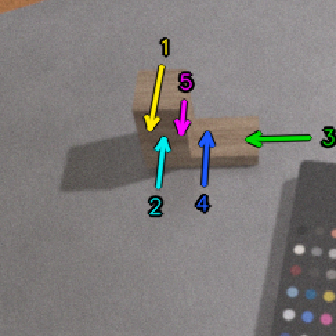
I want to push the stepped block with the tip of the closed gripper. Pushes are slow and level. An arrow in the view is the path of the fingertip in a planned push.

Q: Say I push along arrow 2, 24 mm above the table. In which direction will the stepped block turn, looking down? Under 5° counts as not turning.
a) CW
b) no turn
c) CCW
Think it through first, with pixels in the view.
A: The push goes from (158, 186) to (163, 138).
In the view, it goes mostly up.
The center of mass is at (178, 123).
The push's line passes left of the center of mass.
Pushing up, left of the center of mass, turns it clockwise.
Answer: a
